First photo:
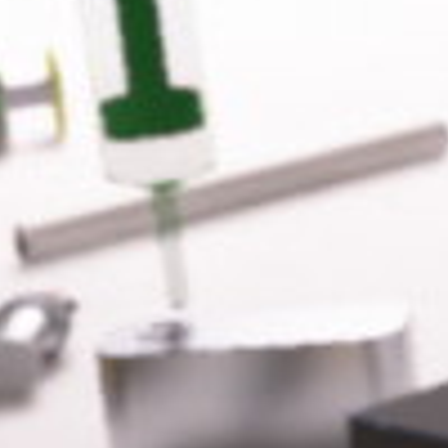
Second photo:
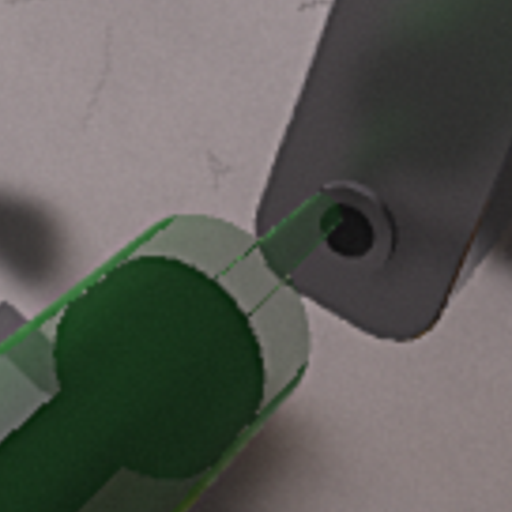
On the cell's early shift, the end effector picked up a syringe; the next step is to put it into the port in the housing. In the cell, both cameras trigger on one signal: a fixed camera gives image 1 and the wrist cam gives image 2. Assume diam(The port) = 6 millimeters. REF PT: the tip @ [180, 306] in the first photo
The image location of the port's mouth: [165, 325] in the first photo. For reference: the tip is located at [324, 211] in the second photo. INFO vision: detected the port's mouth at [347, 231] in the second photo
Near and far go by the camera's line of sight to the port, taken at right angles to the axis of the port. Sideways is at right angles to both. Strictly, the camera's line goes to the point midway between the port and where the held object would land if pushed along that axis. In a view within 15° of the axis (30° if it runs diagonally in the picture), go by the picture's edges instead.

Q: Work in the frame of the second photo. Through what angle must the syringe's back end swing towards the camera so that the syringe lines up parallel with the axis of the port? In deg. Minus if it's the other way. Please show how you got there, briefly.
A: If it were straight, the syringe would be seen about 35° from end-on
It's seen about 36° from end-on
Its back end leans 36 - 35 = 1° away from the camera, so its tip points towards the camera
Answer: 1
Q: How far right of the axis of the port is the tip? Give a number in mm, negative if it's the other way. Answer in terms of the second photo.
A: -3.0
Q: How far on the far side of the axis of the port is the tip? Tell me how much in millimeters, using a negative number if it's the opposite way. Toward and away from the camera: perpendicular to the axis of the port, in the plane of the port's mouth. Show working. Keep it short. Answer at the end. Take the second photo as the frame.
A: The second photo: tip at [324, 211], port at [347, 231]
The first photo: tip at [180, 306], port at [165, 325]
Let g be the gap along the axis, d the offset away from the second photo's camera, and s the offset to the right in the second photo
s ≈ -3.0 mm
In the second photo it looks 0.2 mm out along the axis: 0.57 g + 0.82 d + 0.01 s = 0.2
In the first photo it looks 2.8 mm out along the axis: 0.97 g + 0.13 d - 0.2 s = 2.8
Solving: g = 2.5 mm, d = -1.4 mm
Answer: -1.4
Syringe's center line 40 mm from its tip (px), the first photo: [146, 70]
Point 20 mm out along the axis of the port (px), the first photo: [149, 208]
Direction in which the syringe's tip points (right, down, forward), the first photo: [0.11, 0.96, 0.25]
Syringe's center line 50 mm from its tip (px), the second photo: [37, 479]
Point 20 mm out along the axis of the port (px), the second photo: [262, 320]
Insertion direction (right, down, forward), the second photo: [0.49, -0.22, 0.84]
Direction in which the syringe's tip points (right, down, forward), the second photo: [0.51, -0.22, 0.83]
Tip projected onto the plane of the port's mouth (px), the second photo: [334, 201]
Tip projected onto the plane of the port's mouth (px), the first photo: [181, 320]
